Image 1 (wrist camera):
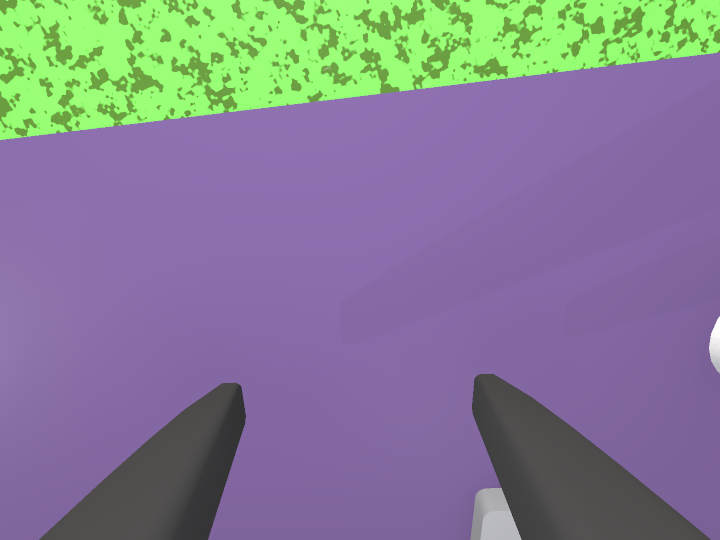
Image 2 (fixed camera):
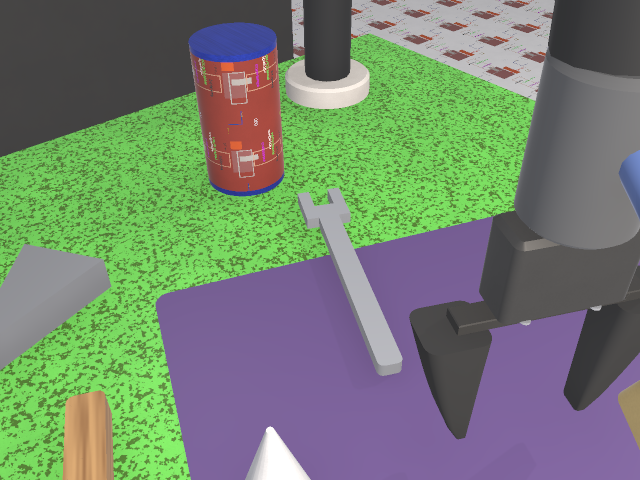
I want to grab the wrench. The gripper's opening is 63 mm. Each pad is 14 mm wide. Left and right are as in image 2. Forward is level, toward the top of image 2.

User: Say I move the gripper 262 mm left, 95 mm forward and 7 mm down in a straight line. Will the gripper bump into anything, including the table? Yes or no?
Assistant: Yes
